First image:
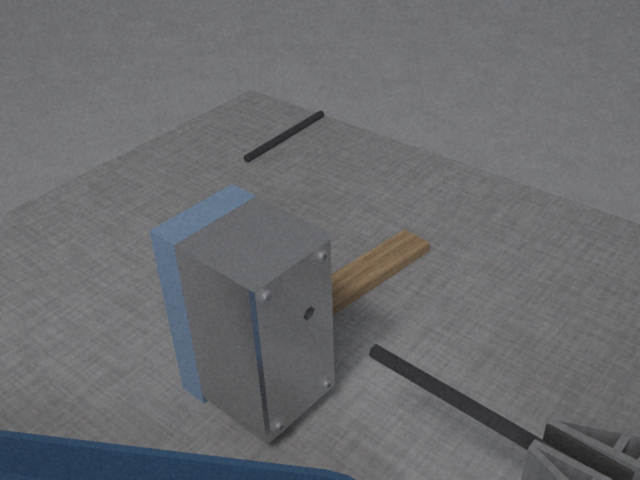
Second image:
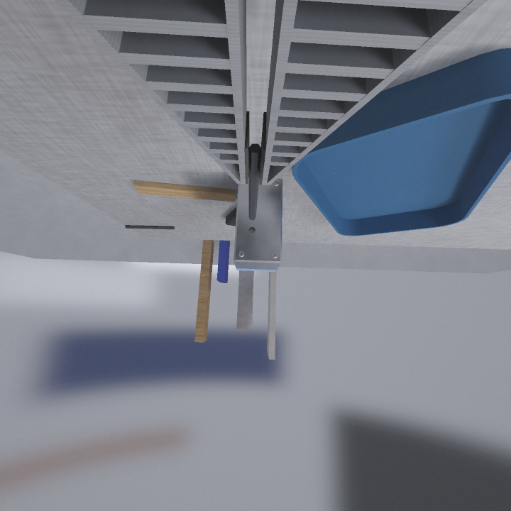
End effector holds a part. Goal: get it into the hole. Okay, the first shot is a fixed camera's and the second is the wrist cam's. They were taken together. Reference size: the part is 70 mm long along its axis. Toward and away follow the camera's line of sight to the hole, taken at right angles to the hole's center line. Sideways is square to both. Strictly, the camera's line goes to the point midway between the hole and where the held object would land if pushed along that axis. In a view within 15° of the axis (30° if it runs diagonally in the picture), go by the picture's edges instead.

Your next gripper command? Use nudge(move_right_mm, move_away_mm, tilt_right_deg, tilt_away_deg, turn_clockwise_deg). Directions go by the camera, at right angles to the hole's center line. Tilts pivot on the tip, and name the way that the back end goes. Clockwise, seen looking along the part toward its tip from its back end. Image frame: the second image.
nudge(0.1, -0.2, 0, 0, 0)
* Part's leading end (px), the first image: (372, 350)
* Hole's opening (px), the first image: (309, 313)
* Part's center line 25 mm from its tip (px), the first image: (441, 390)
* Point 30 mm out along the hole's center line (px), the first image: (382, 356)
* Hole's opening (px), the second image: (251, 230)
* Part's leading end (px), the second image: (252, 217)
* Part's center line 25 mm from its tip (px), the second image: (252, 200)
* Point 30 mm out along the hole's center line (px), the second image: (252, 215)
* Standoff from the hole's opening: 26.0 mm
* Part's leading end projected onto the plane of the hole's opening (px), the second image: (251, 229)
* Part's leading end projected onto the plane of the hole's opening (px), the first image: (309, 313)
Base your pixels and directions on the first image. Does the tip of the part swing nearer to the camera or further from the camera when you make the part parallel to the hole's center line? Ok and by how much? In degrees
0 deg
